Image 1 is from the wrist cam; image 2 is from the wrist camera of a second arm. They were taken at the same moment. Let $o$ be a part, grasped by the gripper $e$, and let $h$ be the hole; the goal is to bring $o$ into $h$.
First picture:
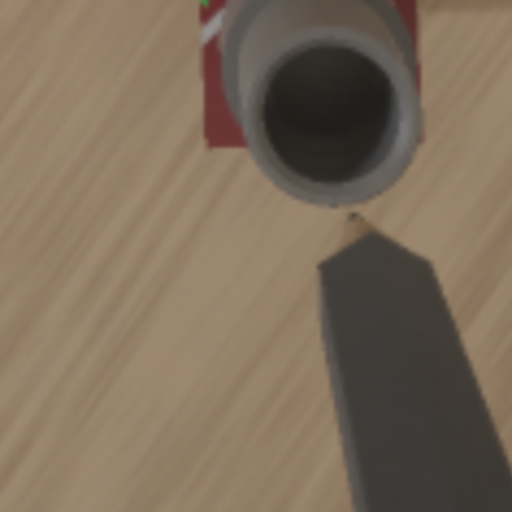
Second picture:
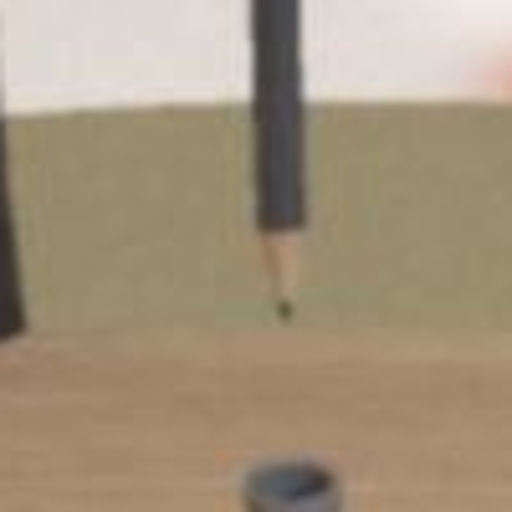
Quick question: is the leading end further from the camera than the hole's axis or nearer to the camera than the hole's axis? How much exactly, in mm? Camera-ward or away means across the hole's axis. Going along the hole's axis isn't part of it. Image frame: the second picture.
0.6 mm nearer
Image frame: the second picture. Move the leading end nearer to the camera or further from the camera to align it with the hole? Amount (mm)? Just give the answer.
0.6 mm further
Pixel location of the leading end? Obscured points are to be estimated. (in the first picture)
(353, 218)
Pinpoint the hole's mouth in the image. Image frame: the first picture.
(332, 117)
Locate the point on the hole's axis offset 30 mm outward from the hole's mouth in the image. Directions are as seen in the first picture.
(357, 206)
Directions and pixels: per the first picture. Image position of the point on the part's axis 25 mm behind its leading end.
(385, 330)
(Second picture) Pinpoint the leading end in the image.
(285, 321)
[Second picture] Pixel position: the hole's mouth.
(291, 479)
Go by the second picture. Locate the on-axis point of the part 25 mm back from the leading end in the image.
(280, 189)
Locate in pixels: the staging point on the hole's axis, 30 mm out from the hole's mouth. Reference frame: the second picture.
(284, 336)
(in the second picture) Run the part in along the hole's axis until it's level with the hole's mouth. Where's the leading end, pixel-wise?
(293, 480)
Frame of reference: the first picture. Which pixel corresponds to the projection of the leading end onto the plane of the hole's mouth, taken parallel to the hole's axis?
(326, 117)
